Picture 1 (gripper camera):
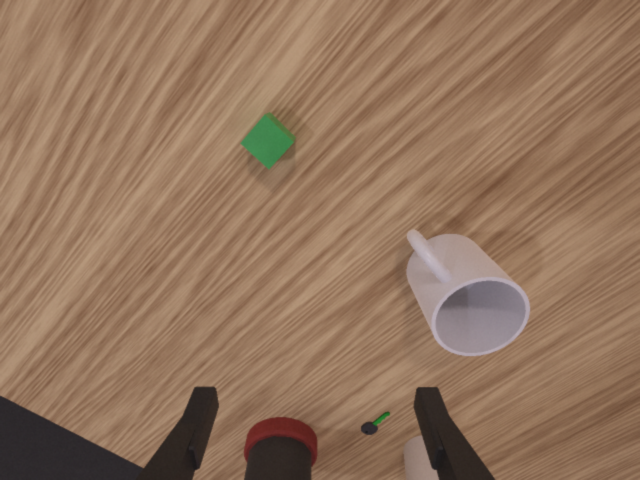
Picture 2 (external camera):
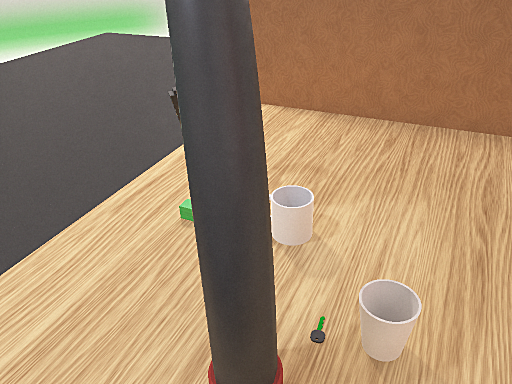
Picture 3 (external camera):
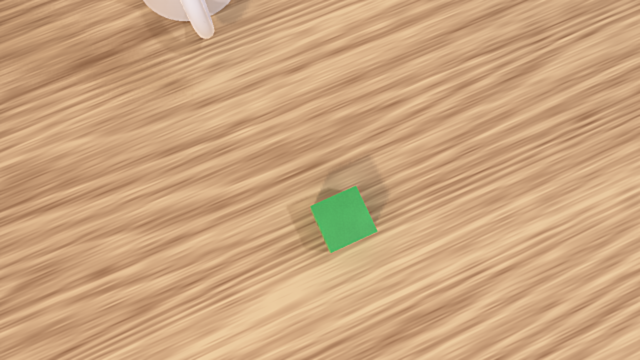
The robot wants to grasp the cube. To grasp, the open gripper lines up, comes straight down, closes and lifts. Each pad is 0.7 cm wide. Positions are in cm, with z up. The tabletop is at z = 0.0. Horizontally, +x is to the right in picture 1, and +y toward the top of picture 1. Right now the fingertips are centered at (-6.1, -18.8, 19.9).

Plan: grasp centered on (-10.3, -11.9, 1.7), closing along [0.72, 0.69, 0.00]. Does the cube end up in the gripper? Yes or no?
Yes
